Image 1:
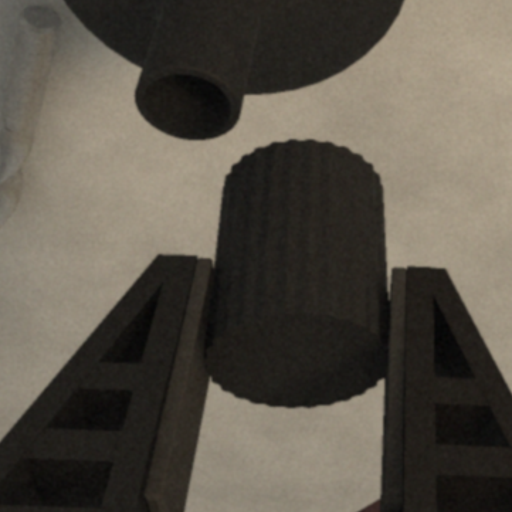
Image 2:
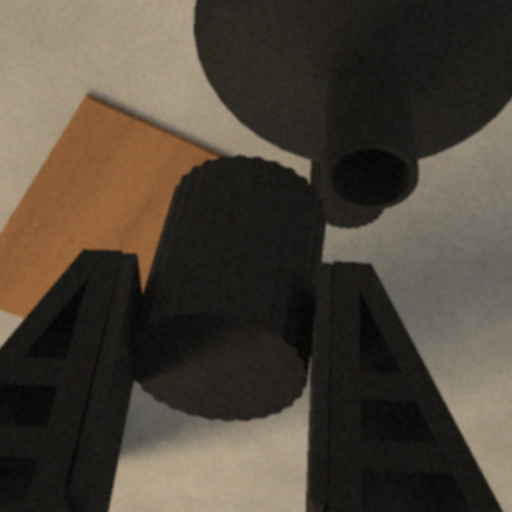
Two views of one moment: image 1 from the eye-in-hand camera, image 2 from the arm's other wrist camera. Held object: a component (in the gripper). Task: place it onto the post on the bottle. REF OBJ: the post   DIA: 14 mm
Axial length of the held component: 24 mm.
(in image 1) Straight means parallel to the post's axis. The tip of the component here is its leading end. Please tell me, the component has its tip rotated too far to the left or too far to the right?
Too far to the left.
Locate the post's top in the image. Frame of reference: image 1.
[187, 105]
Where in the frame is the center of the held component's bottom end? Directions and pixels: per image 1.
[303, 193]
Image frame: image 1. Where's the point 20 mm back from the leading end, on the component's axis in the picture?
[299, 330]
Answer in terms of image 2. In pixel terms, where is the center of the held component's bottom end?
[249, 212]
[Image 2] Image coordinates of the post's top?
[370, 178]
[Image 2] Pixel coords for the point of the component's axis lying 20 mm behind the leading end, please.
[222, 339]
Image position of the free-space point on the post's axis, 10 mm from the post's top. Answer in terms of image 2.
[371, 230]
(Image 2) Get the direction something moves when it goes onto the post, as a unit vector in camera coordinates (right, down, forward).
[0.00, -0.64, 0.77]
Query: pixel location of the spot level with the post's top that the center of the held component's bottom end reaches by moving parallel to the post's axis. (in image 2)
[255, 154]
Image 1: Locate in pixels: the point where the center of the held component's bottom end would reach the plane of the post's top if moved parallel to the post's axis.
[311, 130]
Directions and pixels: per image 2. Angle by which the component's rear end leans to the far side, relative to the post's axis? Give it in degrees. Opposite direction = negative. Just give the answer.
0
